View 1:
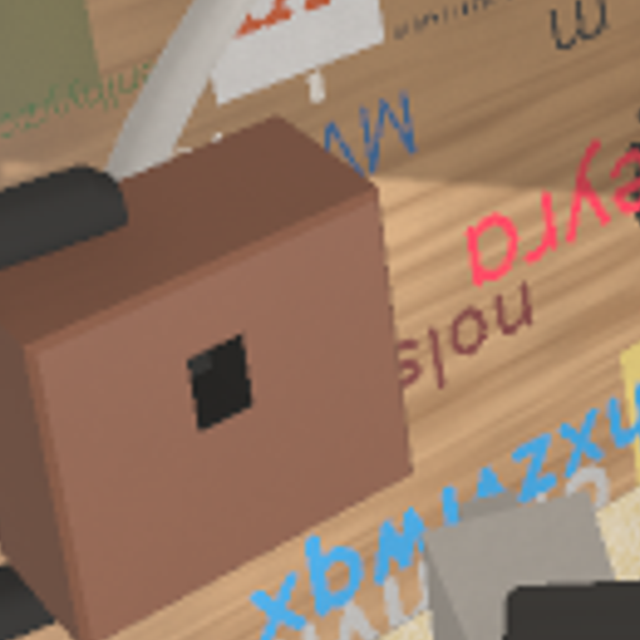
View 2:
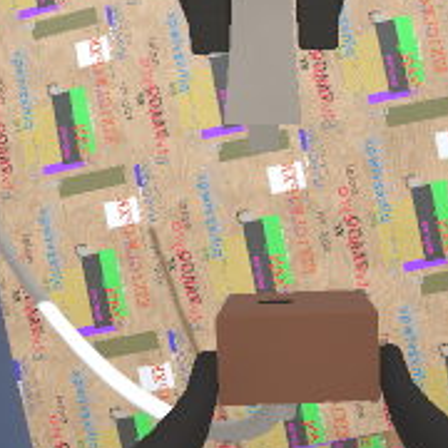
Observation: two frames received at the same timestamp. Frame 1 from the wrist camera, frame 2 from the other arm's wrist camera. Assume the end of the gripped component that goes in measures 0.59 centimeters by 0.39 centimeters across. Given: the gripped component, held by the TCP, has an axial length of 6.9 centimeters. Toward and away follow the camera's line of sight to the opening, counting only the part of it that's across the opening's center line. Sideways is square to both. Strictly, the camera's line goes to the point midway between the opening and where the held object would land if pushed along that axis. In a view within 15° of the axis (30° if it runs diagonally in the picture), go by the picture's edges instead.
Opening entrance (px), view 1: [220, 383]
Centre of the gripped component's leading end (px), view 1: [487, 529]
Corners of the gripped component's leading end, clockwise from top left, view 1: [456, 502], [512, 488], [518, 556], [463, 570]
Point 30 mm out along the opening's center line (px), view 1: [444, 590]
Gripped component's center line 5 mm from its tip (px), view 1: [507, 580]
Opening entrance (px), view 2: [275, 301]
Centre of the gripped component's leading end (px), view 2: [263, 148]
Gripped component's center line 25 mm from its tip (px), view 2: [262, 17]
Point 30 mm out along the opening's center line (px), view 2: [269, 138]
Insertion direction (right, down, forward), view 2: [0.04, 1.00, 0.04]
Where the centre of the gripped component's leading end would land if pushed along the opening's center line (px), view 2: [269, 298]
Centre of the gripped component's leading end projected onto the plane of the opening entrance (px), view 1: [273, 343]
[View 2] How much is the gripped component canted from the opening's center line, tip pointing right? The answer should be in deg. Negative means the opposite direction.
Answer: -1
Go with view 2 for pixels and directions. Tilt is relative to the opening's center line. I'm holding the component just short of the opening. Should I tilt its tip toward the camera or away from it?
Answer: Toward the camera.
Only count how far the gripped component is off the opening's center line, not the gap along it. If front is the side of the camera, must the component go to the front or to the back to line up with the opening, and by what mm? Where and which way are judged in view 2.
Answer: To the front, 4.8 mm.
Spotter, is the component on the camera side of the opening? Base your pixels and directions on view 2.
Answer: No
